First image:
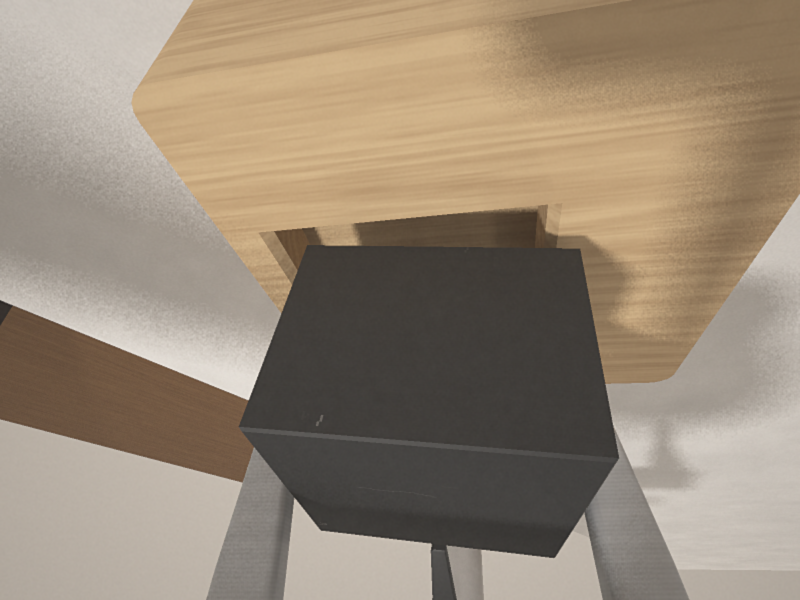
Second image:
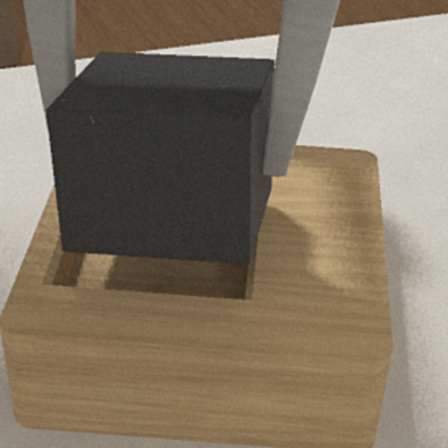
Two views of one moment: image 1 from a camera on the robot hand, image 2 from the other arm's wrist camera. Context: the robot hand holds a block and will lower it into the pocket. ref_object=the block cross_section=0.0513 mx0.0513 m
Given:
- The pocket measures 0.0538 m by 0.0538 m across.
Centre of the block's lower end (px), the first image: x=441, y=327
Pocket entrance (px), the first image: x=423, y=303
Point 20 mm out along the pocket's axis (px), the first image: x=420, y=381
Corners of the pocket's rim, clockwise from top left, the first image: x=271, y=238, x=549, y=212, x=534, y=351, x=346, y=358
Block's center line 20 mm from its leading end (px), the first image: x=434, y=406
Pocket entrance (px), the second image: x=160, y=234
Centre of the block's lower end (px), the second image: x=173, y=218
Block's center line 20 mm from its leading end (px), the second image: x=171, y=152
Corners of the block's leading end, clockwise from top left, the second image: x=109, y=179, x=271, y=189, x=249, y=265, x=62, y=252
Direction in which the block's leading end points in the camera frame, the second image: [0.00, 0.81, 0.58]
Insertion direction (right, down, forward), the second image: [-0.05, 0.73, 0.68]
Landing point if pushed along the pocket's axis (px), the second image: x=173, y=237
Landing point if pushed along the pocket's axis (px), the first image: x=441, y=304

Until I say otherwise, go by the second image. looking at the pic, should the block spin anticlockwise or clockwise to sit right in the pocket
anticlockwise

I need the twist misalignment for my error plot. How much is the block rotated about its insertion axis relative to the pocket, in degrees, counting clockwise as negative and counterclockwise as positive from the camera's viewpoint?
-4.5°

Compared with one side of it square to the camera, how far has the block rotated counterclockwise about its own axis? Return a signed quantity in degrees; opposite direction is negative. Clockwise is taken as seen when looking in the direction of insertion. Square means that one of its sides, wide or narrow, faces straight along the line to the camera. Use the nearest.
-12.3

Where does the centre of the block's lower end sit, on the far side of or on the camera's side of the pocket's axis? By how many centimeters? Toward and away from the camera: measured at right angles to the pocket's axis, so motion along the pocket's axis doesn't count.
0.17 cm to the camera's side

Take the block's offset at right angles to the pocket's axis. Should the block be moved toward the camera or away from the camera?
away from the camera

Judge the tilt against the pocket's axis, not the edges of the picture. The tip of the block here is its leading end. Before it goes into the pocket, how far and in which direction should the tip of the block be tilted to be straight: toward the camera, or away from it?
7.7° away from the camera

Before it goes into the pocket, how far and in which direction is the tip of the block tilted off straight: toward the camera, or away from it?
7.7° toward the camera

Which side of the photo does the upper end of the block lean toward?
The left.
